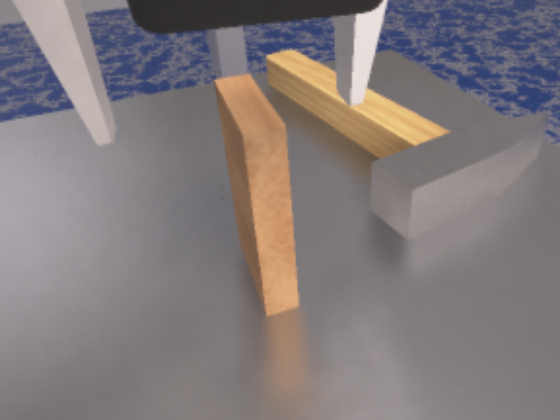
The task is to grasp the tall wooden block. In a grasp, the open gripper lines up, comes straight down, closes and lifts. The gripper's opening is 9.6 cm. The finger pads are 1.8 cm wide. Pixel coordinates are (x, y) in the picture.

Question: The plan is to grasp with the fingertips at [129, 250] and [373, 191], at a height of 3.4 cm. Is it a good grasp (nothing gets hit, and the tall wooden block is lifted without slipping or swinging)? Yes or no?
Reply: Yes
